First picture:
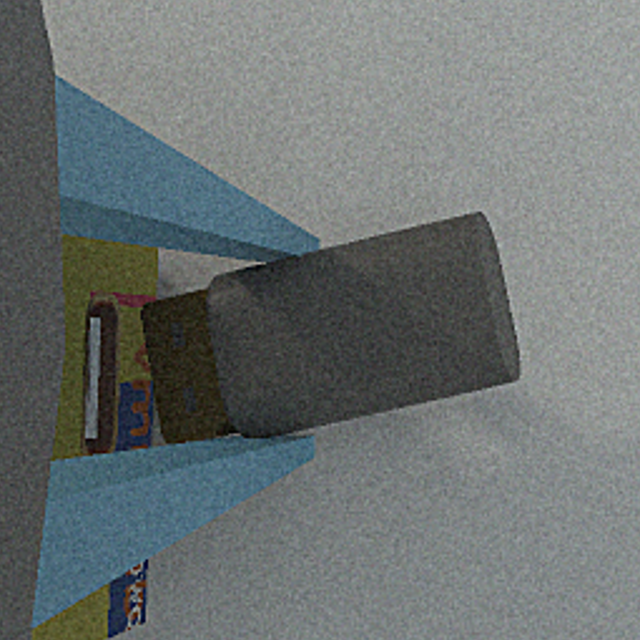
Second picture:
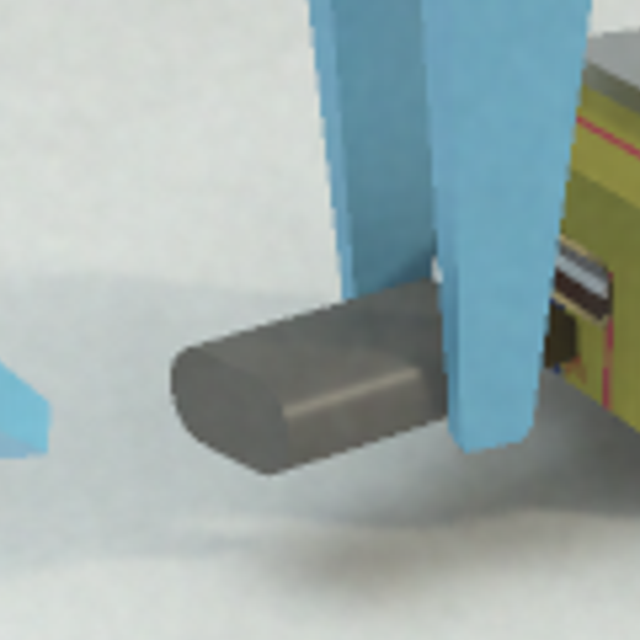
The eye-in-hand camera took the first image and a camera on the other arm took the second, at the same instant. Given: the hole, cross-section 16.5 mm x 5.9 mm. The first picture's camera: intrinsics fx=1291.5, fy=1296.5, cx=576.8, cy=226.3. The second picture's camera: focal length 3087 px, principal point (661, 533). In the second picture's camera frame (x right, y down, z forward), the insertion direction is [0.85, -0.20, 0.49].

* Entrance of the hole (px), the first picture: (101, 377)
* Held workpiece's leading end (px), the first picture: (161, 374)
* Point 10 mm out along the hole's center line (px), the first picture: (189, 378)
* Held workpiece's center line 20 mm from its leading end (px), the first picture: (331, 334)
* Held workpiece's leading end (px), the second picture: (528, 317)
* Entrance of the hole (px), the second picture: (567, 272)
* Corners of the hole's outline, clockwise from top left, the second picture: (529, 221), (609, 271), (607, 325), (528, 273)
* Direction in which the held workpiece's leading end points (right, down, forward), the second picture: [0.71, -0.28, 0.65]
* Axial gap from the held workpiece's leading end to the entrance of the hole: 4.9 mm
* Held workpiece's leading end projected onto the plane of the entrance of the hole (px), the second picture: (568, 310)
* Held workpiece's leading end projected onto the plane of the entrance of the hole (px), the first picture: (120, 374)
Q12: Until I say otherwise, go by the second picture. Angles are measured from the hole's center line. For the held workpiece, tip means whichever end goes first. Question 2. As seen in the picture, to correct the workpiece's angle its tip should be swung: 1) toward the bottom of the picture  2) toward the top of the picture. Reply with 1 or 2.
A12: 1
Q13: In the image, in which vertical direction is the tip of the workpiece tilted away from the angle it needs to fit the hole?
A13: Up
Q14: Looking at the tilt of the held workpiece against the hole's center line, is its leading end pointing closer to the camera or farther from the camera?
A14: Farther
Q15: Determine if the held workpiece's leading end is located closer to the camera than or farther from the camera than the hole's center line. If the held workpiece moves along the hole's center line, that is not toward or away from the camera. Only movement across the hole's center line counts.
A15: Farther
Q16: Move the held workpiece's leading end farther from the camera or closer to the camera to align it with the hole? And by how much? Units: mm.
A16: 1.4 mm closer
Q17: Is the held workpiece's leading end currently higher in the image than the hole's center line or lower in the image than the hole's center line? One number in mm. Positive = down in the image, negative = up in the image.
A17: +3.9
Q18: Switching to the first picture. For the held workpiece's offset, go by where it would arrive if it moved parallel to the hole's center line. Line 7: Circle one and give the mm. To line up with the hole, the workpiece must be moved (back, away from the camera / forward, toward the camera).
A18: Forward, toward the camera, 4.1 mm
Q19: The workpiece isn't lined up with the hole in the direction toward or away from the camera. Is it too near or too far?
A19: Too far
